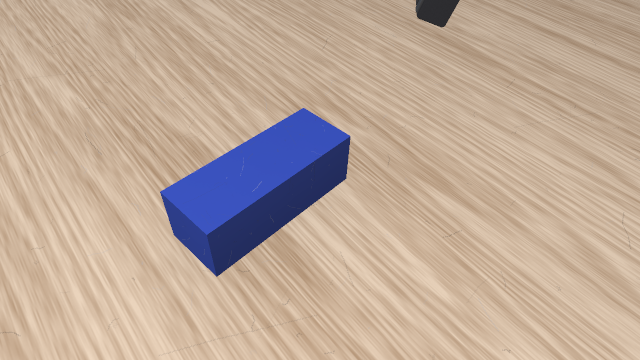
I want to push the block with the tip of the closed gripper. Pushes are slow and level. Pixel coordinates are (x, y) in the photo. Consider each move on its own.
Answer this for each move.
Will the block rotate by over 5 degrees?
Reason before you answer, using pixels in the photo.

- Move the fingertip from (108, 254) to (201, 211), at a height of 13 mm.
Center of mass: (264, 184)
Looking along the push, its line passes 1 mm left of the center of mass.
That leaves almost no lever to turn it.
Answer: No.

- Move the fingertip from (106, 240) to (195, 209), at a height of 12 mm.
Center of mass: (264, 184)
Looking along the push, its line passes 1 mm left of the center of mass.
That leaves almost no lever to turn it.
Answer: No.
